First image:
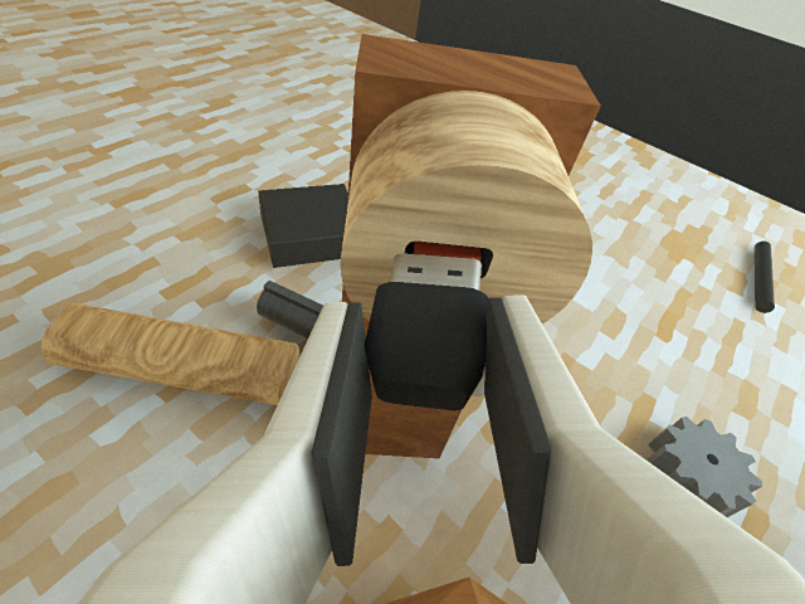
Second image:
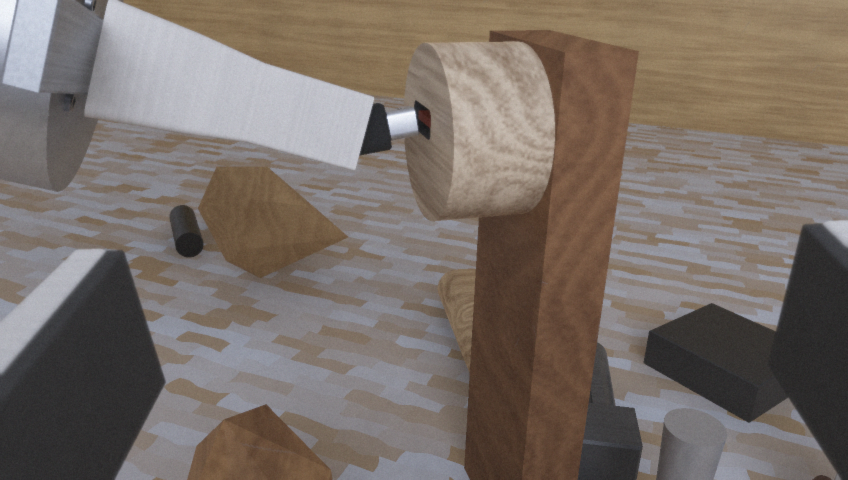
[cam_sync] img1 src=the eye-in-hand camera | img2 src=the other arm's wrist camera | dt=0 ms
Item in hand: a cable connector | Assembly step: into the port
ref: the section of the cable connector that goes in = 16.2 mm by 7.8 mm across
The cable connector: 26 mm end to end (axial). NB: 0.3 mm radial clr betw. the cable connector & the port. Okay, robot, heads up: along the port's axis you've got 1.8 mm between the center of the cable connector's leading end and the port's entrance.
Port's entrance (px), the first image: (447, 261)
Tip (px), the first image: (437, 268)
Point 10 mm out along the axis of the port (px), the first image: (450, 299)
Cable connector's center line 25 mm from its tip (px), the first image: (420, 391)
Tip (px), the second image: (414, 120)
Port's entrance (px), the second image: (422, 119)
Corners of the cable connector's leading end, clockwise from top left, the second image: (408, 105), (414, 107), (420, 135), (413, 132)
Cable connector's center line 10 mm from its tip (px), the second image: (379, 126)
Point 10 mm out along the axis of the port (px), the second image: (387, 121)
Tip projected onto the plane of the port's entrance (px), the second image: (420, 119)
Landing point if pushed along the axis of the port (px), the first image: (437, 261)
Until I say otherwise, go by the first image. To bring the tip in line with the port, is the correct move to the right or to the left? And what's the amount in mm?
Right, 2 mm
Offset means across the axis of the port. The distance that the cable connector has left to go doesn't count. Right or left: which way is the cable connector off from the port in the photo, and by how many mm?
Left, 2 mm
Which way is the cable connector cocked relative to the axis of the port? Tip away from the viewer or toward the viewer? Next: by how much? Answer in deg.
Toward, 8°
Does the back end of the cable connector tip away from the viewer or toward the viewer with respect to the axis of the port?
Away
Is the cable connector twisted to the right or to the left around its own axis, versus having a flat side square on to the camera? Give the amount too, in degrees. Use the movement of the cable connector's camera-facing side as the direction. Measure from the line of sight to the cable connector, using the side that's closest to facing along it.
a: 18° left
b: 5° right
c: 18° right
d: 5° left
d
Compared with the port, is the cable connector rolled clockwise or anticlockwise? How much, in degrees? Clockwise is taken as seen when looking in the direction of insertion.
Anticlockwise, 11°
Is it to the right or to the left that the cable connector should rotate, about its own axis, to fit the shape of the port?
Right
